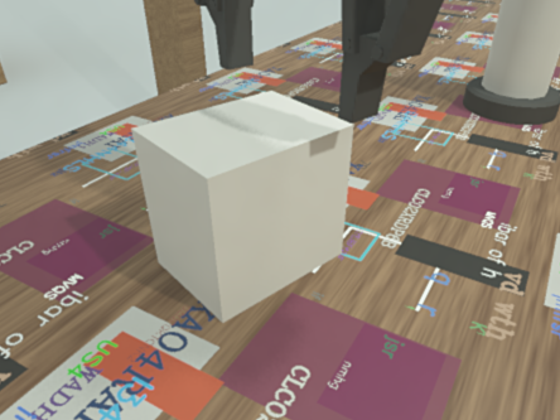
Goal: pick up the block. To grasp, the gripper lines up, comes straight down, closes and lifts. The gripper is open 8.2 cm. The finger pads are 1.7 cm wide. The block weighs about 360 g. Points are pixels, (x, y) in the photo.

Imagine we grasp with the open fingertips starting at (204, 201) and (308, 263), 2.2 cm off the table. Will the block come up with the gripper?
Yes
